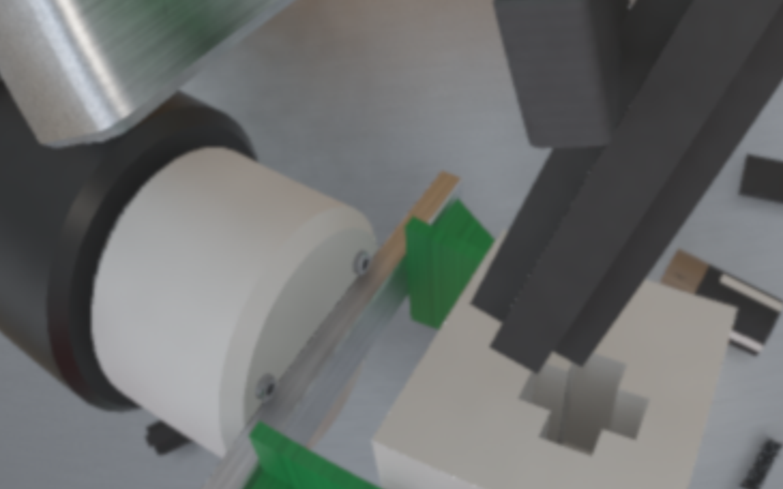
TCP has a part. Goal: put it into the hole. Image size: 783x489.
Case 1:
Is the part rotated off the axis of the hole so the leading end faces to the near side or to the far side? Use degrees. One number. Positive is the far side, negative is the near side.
-4
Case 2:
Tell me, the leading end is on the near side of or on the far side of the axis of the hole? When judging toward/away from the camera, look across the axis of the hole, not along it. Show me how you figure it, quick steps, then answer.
Leading end at [531, 324], hole at [584, 399]
Gap along the axis ≈ 13.4 mm
Pushed straight in, it lands at [526, 376]
Its miss has a component of 13.3 px to the far side
Scale that way ≈ 5.32 px/mm
Offset = 13.3 / 5.32 = 2.5 mm
Answer: Far side
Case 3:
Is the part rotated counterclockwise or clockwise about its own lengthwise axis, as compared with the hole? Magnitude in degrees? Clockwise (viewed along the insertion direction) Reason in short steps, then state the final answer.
Across its leading end, its midline runs from [483, 296] to [579, 351]
Matched to the hole, that would run from [483, 295] to [579, 351]
So it's rolled about 1° counterclockwise
Answer: 1° counterclockwise
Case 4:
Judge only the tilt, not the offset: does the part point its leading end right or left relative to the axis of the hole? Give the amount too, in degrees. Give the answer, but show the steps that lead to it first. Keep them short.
Leading end at [531, 324]
50 mm back along its center line: [703, 46]
If it were straight, that would be at [568, 19]
The difference has a component of 138.8 px right
At about 9.45 px/mm, that's 138.8 / 9.45 = 14.7 mm
Its tail end leans asin(14.7 / 50) = 17° that way, so its leading end points left
Answer: 17° left
